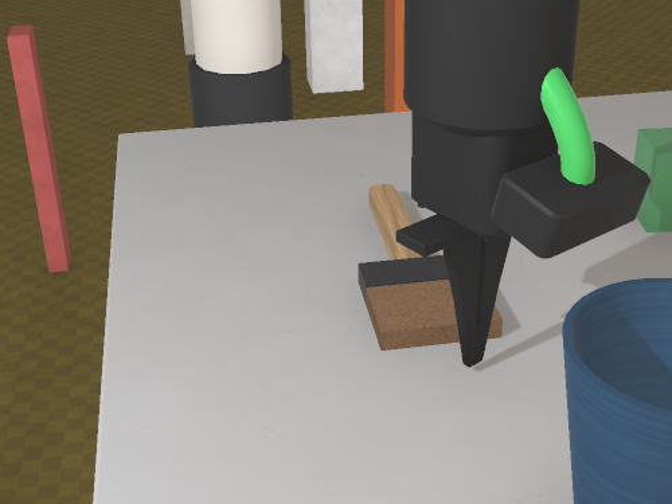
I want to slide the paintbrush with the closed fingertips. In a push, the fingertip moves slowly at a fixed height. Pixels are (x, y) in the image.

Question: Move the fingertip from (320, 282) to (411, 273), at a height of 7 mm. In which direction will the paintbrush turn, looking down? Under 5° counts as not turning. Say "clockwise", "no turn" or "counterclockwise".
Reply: no turn

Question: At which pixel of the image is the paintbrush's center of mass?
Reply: (415, 273)
